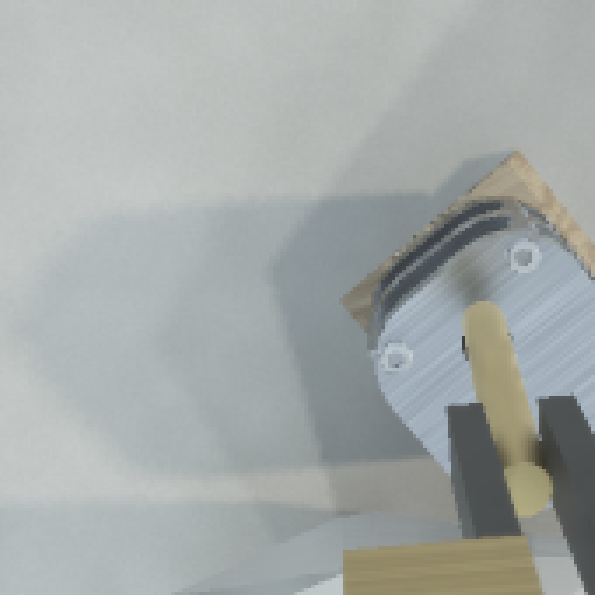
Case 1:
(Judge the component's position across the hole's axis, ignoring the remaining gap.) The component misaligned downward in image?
No
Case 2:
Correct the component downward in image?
Yes
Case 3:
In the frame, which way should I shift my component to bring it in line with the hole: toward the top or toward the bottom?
bottom
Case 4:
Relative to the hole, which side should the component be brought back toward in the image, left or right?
Right
